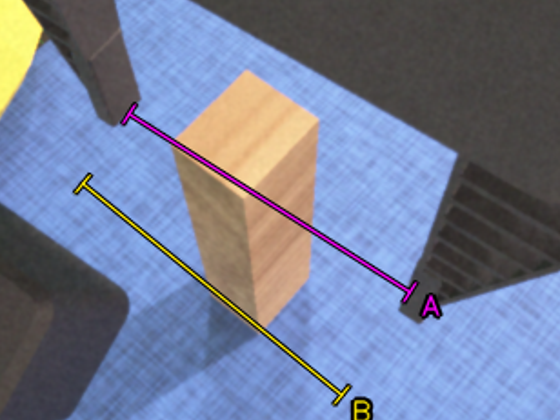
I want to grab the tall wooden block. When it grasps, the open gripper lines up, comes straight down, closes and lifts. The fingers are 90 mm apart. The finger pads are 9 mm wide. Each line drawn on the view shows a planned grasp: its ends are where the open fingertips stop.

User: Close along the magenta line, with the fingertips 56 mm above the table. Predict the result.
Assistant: It's held firmly, and lifts cleanly.
